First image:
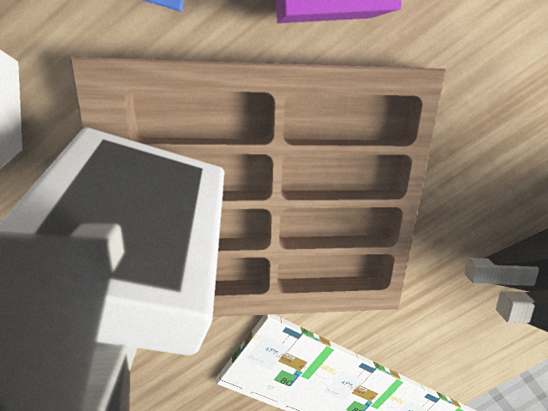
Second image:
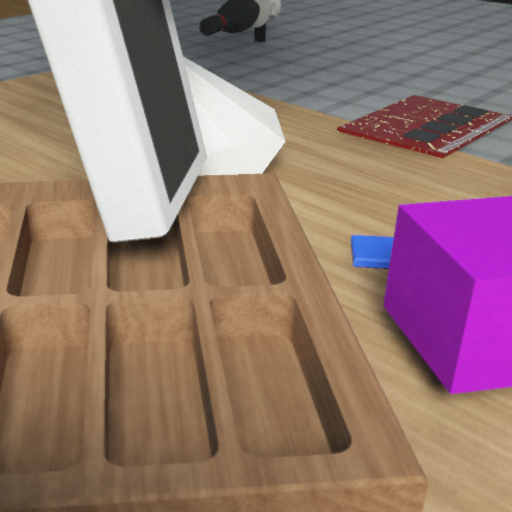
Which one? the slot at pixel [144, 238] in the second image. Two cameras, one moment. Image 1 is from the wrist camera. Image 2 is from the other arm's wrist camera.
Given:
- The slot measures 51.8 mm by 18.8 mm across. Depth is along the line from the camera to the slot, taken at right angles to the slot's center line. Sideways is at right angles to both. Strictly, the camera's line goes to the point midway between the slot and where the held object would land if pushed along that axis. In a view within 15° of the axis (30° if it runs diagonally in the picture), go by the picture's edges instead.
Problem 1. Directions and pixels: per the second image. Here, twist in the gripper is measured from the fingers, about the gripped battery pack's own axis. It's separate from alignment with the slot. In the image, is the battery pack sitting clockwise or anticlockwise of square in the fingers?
clockwise
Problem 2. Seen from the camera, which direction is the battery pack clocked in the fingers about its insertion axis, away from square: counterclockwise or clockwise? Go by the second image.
clockwise
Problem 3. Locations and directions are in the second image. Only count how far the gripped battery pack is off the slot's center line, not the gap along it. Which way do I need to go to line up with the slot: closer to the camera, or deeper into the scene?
Closer to the camera.
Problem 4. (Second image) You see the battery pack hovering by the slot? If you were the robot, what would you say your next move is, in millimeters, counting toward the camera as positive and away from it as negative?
+17.9 mm
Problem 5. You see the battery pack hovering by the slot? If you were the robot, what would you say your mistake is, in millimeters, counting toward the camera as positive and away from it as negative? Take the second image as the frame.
-17.9 mm
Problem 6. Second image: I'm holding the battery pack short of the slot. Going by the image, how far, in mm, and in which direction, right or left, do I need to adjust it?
4.9 mm, left
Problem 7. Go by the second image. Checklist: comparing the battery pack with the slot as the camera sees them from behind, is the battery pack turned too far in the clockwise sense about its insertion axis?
Yes
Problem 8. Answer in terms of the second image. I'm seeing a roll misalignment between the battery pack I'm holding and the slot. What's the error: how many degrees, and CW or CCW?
18.7° CW
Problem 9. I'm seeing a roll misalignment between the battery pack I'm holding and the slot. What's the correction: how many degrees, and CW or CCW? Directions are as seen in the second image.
18.7° CCW
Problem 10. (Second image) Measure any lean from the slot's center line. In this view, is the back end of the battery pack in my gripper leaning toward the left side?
Yes
